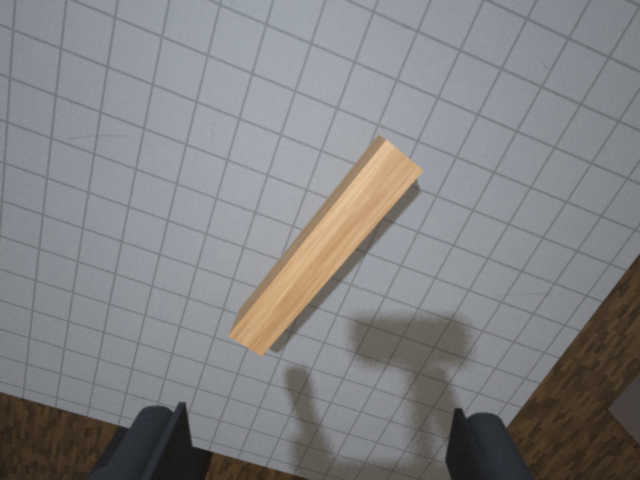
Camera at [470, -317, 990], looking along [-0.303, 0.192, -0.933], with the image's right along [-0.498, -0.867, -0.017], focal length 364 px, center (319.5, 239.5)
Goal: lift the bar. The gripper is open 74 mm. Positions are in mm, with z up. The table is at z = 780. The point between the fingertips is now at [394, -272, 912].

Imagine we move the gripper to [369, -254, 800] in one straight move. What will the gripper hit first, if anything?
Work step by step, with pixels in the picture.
Path of the gripper's tip: [319, 431] to [317, 311]
Height above the table: 132 mm to 20 mm
After 107 mm, a finger hits the bar at [252, 305].
Answer: The bar
